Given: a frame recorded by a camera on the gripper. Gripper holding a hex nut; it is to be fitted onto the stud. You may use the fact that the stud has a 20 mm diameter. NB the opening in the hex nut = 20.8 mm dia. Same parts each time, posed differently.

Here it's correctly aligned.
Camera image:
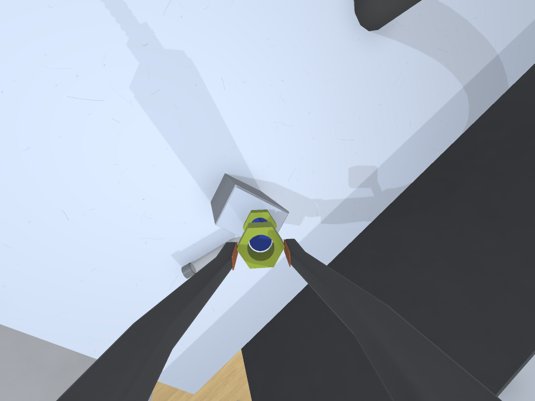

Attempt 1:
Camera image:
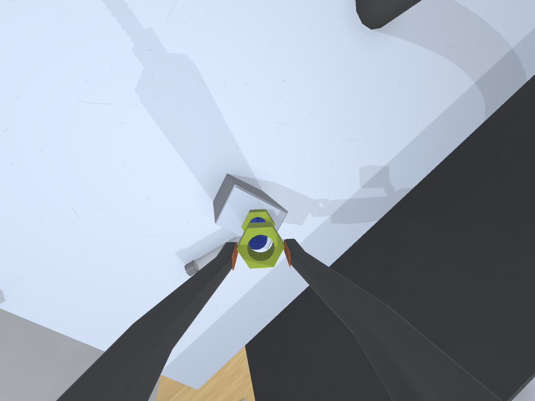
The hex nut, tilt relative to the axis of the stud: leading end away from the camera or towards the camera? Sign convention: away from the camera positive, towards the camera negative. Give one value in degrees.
0
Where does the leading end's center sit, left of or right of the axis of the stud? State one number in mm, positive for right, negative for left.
3.8
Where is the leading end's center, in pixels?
(260, 240)
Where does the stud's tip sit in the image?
(256, 239)

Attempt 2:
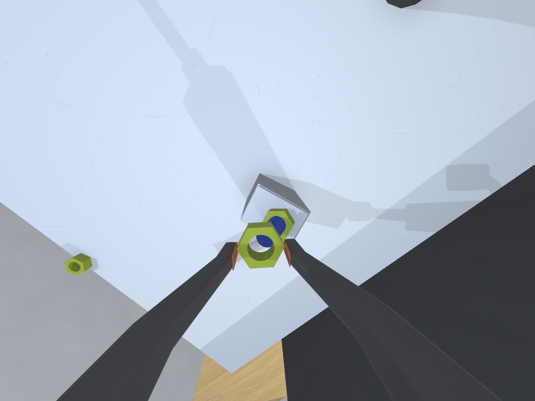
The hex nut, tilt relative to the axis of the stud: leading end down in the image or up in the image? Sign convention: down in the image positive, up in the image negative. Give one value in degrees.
0
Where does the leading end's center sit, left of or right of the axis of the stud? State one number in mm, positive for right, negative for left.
-2.8
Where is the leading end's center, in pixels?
(260, 240)
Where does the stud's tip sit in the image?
(266, 237)

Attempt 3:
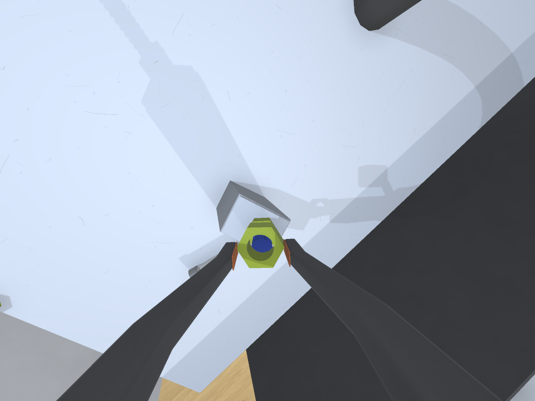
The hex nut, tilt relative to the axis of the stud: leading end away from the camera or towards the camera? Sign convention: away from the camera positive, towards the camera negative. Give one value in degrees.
0
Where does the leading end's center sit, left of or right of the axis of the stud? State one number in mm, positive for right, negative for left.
0.1
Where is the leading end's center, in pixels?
(262, 240)
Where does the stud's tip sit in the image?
(261, 249)

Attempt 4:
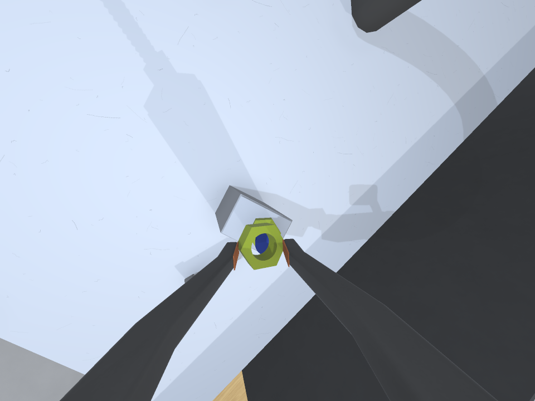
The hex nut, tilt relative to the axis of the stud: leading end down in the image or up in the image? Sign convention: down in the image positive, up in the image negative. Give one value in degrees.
2
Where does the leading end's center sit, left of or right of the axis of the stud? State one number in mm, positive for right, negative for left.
-7.6
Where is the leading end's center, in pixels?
(257, 242)
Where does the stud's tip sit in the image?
(266, 244)

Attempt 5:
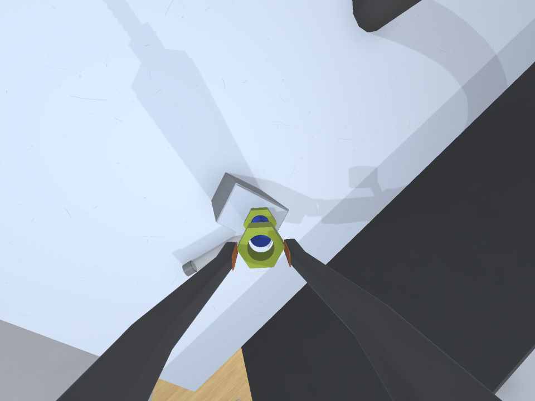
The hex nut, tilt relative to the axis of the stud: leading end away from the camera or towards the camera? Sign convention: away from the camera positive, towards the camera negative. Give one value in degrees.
0
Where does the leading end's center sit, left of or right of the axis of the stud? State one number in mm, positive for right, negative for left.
0.0
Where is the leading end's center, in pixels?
(261, 240)
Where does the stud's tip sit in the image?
(260, 236)

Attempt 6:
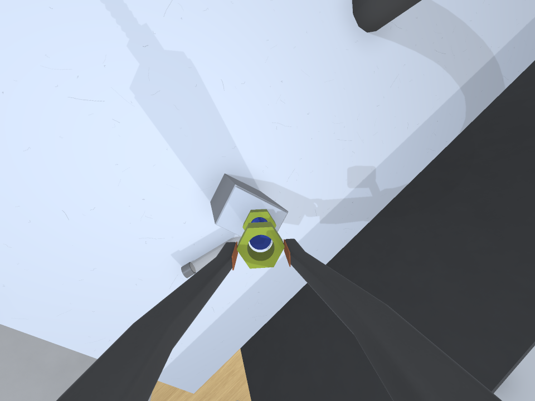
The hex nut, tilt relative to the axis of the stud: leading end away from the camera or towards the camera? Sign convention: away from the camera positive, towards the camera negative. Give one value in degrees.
0
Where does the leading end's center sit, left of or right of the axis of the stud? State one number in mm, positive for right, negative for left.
0.1
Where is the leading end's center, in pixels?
(260, 240)
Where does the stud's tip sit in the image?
(260, 239)

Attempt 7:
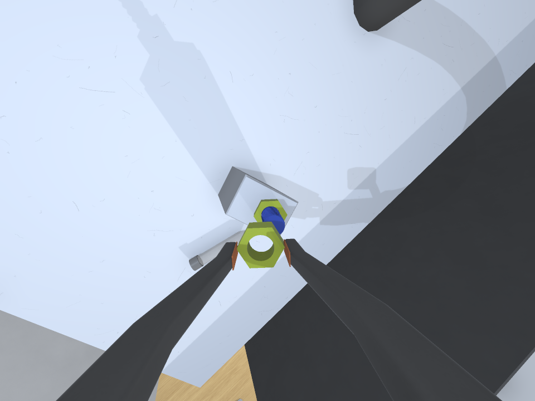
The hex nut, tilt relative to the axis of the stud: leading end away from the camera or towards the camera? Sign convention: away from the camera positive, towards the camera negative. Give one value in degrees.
-1
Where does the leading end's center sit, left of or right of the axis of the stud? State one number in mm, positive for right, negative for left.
-12.9
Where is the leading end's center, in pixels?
(261, 240)
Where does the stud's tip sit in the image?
(274, 225)
